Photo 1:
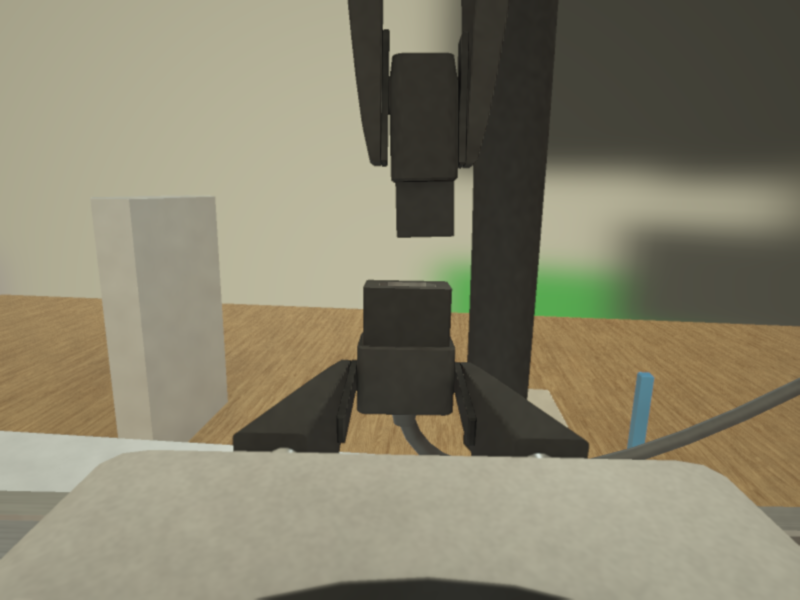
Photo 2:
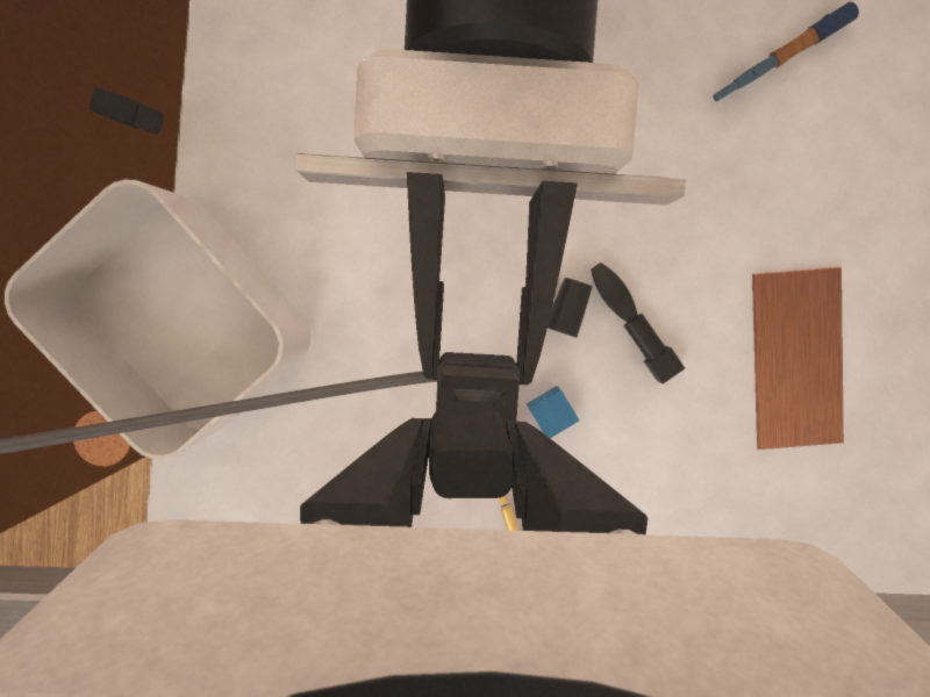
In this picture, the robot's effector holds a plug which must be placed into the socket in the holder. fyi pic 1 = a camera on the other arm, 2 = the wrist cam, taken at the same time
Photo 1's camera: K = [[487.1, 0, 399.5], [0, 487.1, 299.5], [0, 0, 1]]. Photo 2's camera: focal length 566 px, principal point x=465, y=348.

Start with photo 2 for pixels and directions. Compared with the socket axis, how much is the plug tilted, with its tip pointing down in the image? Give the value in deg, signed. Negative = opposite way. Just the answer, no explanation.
0.0
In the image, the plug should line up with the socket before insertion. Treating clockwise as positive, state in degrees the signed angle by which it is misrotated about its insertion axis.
-2.8°
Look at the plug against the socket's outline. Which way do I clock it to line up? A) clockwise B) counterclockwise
A
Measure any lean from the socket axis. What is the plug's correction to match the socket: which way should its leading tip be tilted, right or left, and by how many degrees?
Right, 2.4 degrees
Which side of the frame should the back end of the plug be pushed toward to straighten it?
Left
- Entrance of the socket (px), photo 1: x=407, y=284
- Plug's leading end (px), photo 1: x=424, y=236
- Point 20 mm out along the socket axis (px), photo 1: x=409, y=209
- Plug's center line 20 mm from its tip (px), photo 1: x=423, y=159
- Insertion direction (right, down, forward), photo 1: [-0.02, 0.98, 0.18]
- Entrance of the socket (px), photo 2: x=478, y=402
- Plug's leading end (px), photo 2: x=463, y=413
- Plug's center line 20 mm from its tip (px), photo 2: x=467, y=436
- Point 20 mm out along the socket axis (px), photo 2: x=480, y=421
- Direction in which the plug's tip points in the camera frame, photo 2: [-0.04, -0.15, 0.99]
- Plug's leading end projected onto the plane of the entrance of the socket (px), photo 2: x=463, y=402
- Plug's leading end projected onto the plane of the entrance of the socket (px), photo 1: x=423, y=284
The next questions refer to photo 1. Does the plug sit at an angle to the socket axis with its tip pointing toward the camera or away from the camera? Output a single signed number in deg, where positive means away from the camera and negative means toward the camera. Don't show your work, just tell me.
0.2
